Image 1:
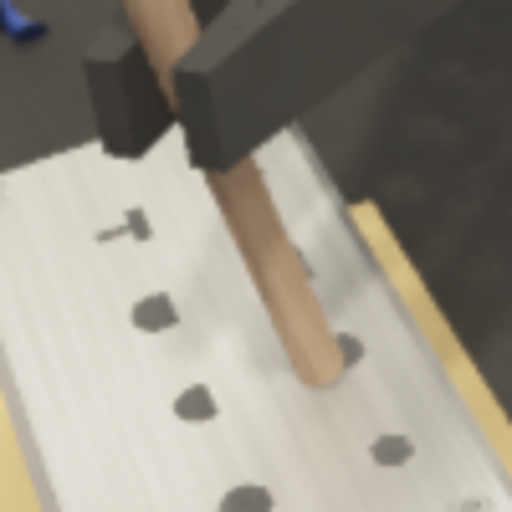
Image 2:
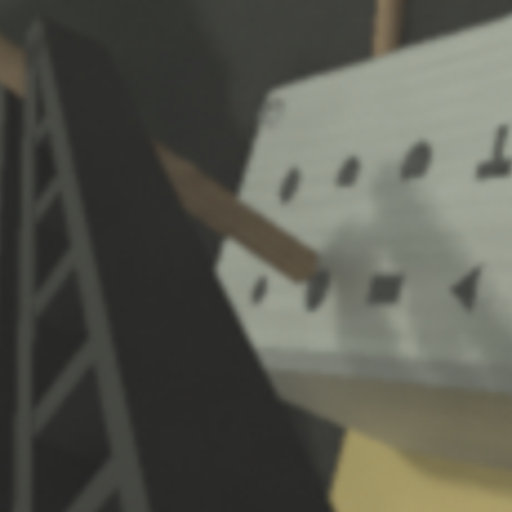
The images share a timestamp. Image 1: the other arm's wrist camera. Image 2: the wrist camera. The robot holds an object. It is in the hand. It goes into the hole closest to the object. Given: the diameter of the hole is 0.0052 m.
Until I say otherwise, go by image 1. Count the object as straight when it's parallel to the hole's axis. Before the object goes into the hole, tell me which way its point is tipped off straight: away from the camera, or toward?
Away
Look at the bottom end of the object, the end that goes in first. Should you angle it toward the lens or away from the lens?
toward
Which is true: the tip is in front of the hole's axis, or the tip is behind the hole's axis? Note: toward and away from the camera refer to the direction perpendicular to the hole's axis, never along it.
In front
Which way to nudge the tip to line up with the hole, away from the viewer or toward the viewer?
Away
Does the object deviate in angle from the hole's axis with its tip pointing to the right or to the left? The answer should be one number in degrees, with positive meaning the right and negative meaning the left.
9
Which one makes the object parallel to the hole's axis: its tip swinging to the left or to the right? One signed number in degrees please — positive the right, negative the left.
-9
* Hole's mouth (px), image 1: (337, 352)
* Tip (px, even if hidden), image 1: (322, 371)
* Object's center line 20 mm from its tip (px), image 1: (254, 222)
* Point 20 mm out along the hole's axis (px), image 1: (305, 185)
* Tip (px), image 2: (309, 270)
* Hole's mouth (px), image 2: (316, 290)
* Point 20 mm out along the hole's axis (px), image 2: (163, 218)
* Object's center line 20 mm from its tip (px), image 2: (168, 173)
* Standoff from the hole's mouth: 0.4 mm
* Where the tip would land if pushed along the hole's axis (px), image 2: (312, 271)
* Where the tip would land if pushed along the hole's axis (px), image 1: (323, 374)
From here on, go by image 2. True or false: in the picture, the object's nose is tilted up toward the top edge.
False
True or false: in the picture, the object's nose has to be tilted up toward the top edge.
True
